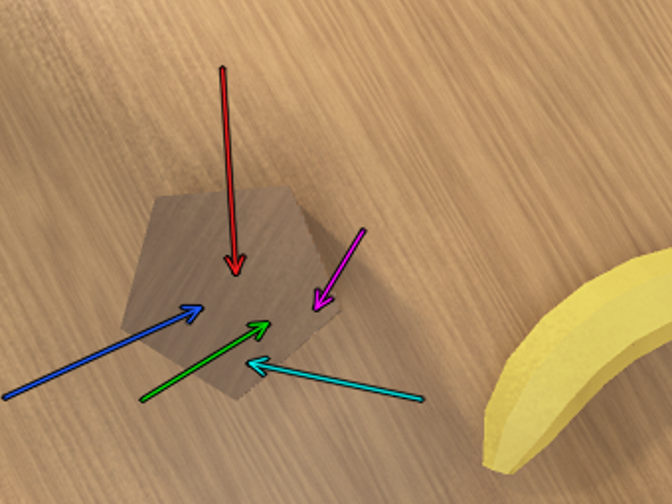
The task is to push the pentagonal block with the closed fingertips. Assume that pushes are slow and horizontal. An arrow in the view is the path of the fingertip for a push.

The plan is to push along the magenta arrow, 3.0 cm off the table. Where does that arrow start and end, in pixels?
From (363, 230) to (316, 308)

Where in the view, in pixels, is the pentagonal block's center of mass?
(238, 285)

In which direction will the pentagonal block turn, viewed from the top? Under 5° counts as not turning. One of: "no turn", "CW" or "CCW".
CW
